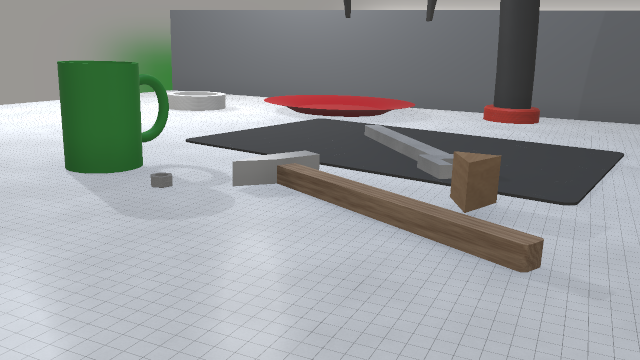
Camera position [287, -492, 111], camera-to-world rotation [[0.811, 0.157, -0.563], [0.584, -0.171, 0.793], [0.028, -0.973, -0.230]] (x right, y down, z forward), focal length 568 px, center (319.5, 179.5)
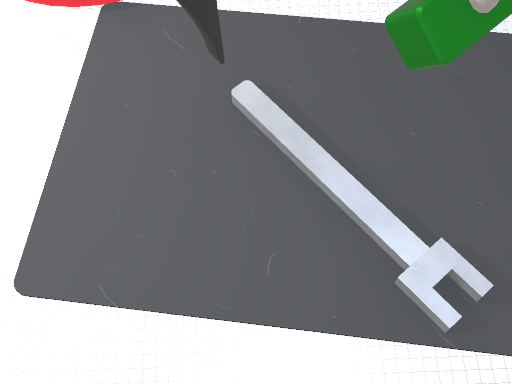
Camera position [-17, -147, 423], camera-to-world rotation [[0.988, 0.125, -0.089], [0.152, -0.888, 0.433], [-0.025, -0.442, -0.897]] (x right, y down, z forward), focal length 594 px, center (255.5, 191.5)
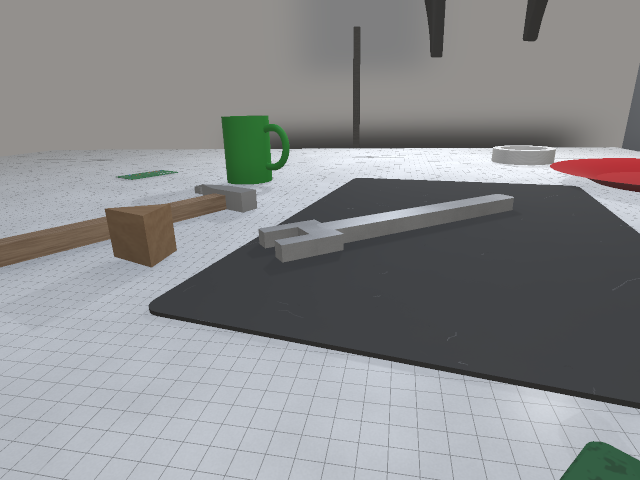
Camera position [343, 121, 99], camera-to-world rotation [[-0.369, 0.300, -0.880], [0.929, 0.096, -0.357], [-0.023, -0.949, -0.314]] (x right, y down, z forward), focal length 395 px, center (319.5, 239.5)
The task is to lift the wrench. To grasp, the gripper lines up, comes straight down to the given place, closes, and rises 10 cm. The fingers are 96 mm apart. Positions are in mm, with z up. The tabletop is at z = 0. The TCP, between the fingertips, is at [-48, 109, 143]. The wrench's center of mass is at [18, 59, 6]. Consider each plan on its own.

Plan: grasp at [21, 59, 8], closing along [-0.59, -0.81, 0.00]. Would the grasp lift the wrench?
Yes.

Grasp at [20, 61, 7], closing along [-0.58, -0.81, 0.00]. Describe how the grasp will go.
It's held firmly, and lifts cleanly.

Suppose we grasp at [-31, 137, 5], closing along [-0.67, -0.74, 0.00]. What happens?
It swings in the fingers, since they grip too far from its center of mass.

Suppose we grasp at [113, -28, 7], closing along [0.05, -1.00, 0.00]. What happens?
A finger catches its edge, and pushes it aside.

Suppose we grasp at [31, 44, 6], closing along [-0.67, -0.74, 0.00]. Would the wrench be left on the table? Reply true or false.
false

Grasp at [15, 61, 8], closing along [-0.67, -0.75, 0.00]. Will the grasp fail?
No
